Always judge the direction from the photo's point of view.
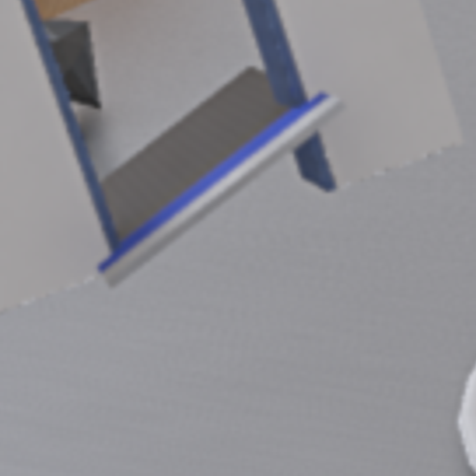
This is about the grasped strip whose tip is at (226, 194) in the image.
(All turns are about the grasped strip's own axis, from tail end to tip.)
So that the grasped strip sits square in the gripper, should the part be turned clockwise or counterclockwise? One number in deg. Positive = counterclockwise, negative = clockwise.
-18
